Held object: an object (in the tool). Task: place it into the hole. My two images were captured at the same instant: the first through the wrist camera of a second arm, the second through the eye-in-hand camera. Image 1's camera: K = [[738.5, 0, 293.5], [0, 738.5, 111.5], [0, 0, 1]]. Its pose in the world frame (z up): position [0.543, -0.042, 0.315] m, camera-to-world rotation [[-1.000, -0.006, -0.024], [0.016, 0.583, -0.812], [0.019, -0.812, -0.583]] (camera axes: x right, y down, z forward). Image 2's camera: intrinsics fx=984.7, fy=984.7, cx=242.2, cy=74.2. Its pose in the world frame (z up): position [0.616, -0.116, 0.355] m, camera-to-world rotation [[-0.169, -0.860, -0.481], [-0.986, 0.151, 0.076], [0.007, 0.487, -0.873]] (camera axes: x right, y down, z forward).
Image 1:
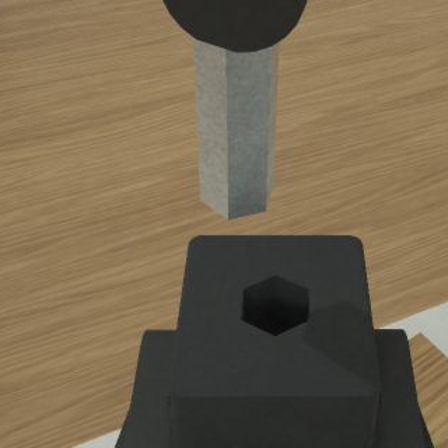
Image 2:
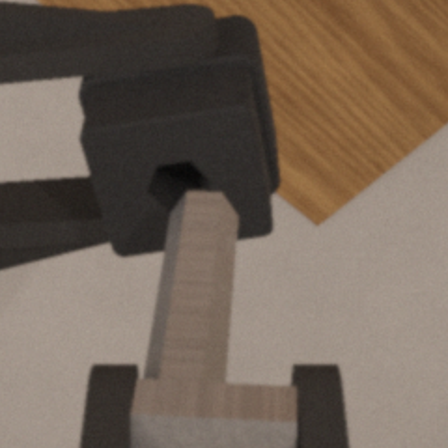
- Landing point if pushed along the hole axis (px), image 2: (206, 155)
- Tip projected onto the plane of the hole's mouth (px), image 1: (240, 274)
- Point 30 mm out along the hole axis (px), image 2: (168, 356)
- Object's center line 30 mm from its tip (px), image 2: (179, 422)

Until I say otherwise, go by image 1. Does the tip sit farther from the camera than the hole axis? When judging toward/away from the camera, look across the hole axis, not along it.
Yes
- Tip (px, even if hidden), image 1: (237, 195)
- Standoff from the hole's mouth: 11.9 mm

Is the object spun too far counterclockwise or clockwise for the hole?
Clockwise

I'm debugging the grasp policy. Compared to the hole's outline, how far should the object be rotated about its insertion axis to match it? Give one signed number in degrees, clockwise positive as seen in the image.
-11°
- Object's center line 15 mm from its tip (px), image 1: (237, 80)

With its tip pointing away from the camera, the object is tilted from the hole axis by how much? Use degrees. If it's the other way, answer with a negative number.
+4
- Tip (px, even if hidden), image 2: (204, 212)

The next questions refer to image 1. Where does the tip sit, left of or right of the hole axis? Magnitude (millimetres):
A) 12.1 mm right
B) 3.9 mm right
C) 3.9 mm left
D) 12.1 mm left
C

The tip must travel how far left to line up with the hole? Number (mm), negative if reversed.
-3.9
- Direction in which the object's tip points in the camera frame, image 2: [0.05, -0.52, 0.85]
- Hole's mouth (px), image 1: (275, 304)
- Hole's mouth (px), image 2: (179, 186)

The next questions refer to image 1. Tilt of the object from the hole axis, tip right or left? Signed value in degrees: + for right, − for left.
-1
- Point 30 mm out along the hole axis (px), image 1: (276, 70)

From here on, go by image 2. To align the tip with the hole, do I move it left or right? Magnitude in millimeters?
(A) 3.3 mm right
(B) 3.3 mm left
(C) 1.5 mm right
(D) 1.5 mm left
B

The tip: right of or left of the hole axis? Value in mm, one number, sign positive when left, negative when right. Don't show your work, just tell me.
-3.3
